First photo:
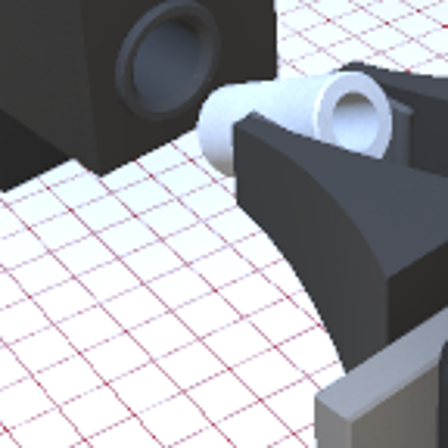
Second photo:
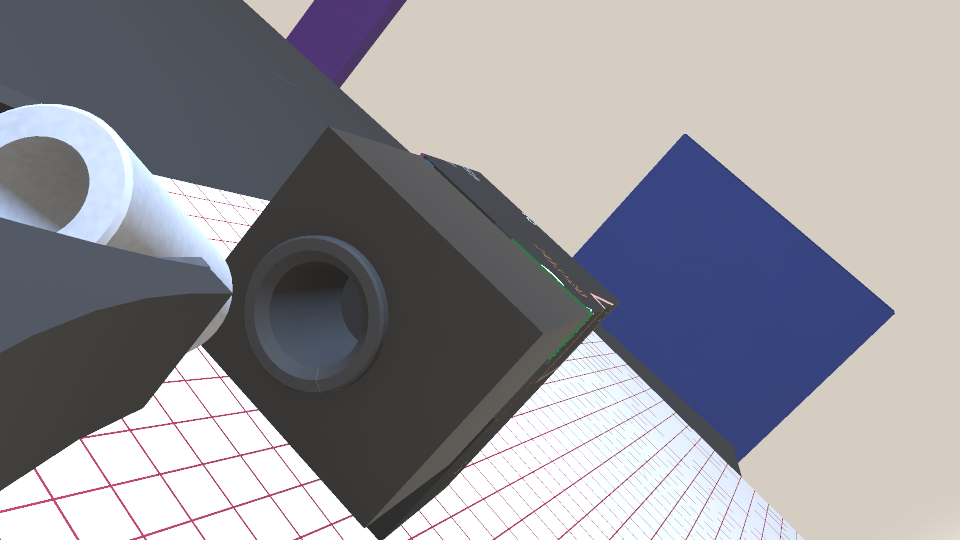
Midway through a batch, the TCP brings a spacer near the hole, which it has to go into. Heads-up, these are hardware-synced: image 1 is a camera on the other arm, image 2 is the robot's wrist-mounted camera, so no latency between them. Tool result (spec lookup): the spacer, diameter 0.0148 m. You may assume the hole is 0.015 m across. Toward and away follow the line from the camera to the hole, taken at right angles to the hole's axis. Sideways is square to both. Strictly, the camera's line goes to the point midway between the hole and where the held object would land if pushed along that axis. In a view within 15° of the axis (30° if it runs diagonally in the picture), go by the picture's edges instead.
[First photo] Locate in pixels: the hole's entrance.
[173, 63]

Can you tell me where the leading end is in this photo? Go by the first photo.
[235, 131]

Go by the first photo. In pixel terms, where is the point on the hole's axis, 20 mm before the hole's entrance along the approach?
[249, 108]

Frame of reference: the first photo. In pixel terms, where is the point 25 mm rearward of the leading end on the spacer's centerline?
[335, 123]

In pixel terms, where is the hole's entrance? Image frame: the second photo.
[309, 315]

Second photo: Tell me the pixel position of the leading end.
[165, 293]

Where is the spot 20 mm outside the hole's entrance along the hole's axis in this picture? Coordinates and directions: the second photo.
[218, 328]

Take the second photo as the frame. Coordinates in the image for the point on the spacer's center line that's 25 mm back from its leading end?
[58, 209]

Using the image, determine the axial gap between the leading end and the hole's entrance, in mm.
23.5 mm

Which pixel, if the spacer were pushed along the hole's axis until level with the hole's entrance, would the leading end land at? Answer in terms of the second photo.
[281, 285]

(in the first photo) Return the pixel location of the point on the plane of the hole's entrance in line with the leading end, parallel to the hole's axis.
[145, 76]

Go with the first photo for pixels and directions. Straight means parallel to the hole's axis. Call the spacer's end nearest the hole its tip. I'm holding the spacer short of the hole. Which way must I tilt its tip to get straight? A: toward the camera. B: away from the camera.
A

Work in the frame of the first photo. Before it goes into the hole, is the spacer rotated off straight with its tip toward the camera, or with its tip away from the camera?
It's rotated with its tip away from the camera.

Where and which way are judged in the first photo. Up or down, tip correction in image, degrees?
Up 20.1°

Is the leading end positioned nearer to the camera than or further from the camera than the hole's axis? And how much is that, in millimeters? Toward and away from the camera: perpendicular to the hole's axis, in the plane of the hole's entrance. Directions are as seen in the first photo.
Nearer, 4.2 mm

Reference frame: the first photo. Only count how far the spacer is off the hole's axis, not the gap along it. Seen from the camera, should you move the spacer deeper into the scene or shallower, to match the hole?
Deeper

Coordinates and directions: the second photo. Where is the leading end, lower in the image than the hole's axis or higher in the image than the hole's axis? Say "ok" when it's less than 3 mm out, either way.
Higher

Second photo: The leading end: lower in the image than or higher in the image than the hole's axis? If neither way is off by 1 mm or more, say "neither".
Higher

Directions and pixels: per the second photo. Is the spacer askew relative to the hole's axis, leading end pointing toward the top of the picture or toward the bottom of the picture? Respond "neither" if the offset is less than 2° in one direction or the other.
Down
